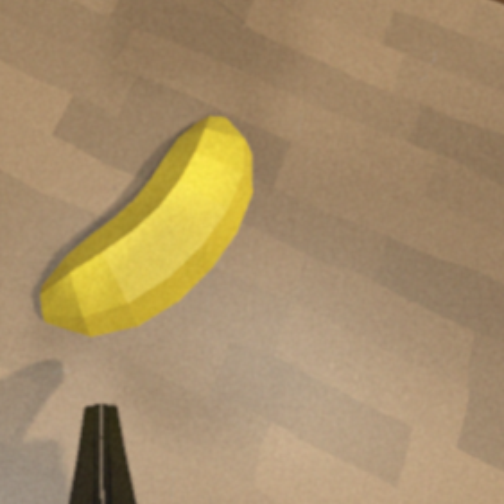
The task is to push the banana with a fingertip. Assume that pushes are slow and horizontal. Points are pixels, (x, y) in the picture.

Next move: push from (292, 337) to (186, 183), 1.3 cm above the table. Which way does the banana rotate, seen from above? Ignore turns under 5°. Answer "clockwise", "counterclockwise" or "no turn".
counterclockwise
